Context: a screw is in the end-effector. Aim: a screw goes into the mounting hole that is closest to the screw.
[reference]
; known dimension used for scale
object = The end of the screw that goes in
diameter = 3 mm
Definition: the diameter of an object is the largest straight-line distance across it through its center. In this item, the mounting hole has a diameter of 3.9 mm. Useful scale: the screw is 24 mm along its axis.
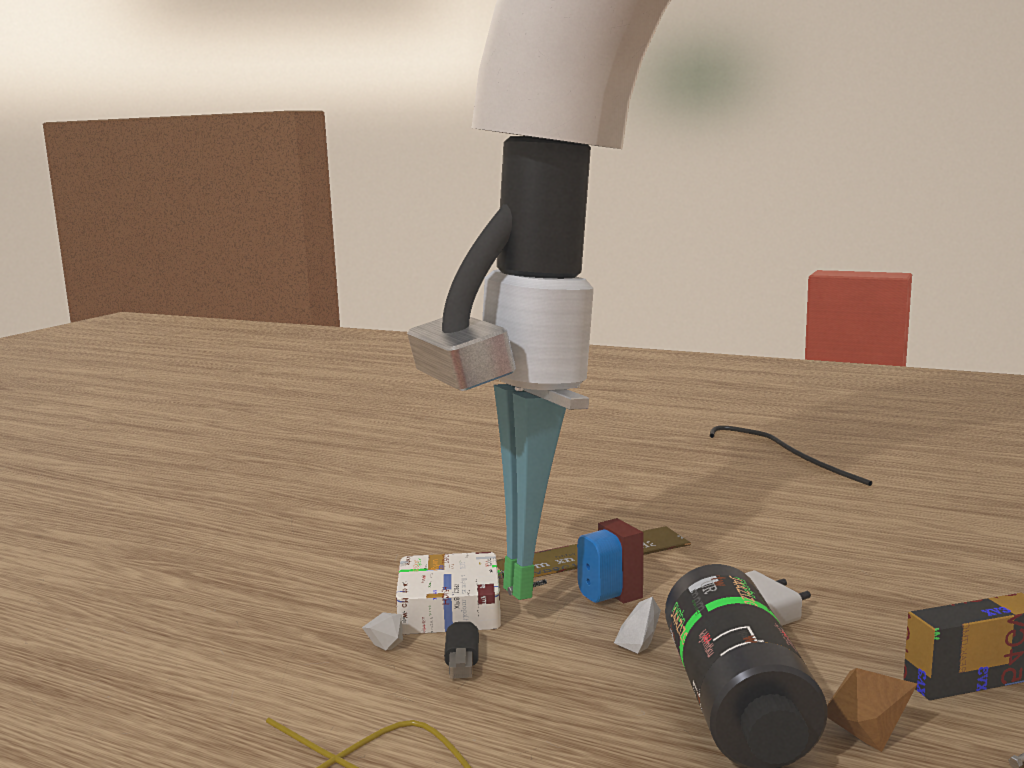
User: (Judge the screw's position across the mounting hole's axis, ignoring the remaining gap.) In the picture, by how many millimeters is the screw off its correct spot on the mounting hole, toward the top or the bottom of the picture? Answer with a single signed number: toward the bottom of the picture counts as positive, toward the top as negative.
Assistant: +1.5 mm
